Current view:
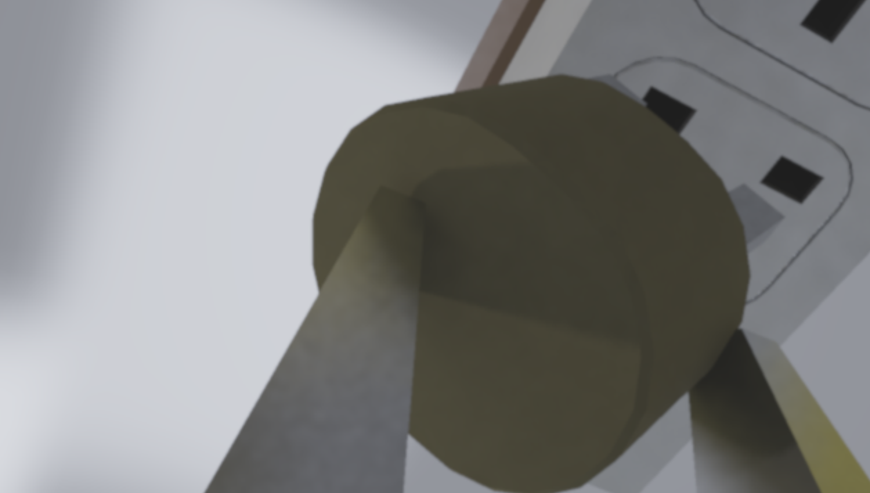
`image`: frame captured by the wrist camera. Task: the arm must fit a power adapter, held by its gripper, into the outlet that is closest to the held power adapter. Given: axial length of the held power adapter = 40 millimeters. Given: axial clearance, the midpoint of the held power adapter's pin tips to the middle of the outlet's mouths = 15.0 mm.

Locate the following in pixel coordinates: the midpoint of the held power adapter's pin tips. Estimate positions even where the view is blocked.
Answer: (647, 211)

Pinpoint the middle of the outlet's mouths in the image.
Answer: (691, 196)

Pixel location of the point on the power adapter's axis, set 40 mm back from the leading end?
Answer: (458, 304)

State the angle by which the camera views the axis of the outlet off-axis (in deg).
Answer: 32.8°

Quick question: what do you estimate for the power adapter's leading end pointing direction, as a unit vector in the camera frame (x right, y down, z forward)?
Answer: [0.54, -0.24, 0.81]

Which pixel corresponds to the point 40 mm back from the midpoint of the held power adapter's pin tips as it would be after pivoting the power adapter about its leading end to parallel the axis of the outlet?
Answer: (670, 449)

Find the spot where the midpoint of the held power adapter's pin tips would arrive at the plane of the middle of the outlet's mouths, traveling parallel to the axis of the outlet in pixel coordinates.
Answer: (641, 153)

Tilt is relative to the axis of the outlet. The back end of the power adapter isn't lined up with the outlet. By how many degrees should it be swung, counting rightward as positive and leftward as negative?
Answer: +25.7°

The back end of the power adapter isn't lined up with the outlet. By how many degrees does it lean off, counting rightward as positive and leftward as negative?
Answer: -25.7°

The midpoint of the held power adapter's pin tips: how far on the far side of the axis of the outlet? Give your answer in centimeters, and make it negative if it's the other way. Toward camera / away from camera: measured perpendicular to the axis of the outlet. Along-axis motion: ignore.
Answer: -0.84

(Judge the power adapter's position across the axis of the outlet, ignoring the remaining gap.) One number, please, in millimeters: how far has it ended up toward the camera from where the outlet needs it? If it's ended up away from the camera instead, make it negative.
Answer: +8.4 mm

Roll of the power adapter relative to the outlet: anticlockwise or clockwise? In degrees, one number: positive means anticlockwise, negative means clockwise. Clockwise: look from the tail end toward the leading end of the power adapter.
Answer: 1.1

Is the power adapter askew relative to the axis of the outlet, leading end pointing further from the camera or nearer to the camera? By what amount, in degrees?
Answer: Further, 23.6°

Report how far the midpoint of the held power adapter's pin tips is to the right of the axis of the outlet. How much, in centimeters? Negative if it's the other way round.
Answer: -0.63

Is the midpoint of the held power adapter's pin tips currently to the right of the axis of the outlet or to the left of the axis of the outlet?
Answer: Left

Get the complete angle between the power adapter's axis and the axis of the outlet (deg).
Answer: 34.4°
